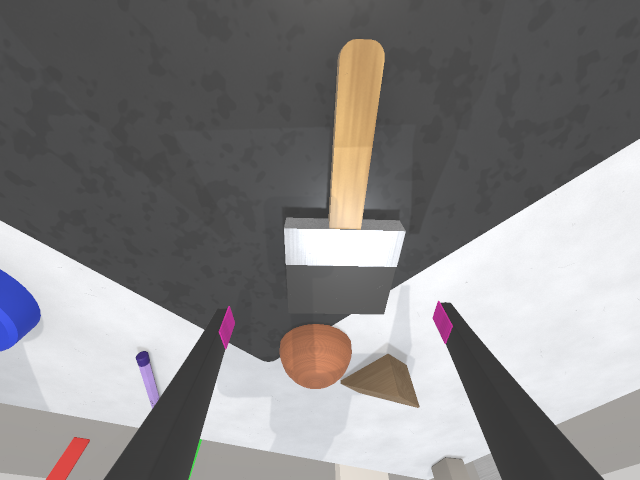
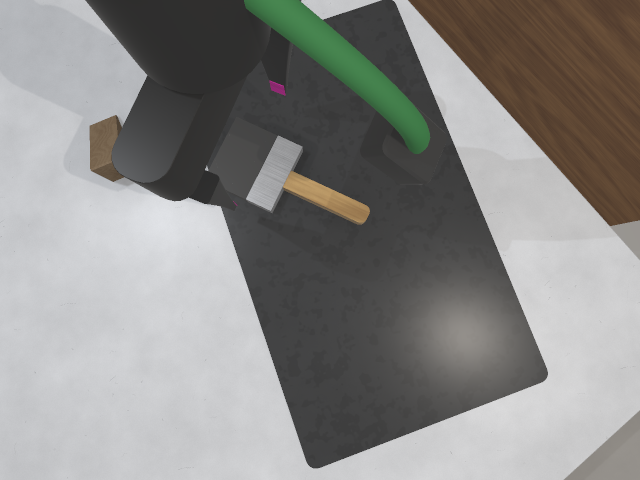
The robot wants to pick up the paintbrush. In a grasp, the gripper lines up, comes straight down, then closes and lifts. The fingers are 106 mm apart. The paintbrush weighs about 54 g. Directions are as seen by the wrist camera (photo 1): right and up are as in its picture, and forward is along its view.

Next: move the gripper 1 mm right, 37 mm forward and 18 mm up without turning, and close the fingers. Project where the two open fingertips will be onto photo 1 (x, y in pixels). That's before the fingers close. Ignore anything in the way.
[253, 271] and [411, 267]

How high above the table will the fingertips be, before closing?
4 mm

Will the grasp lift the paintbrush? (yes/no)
yes

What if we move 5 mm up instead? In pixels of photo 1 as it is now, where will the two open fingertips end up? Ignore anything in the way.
[232, 304] and [434, 299]
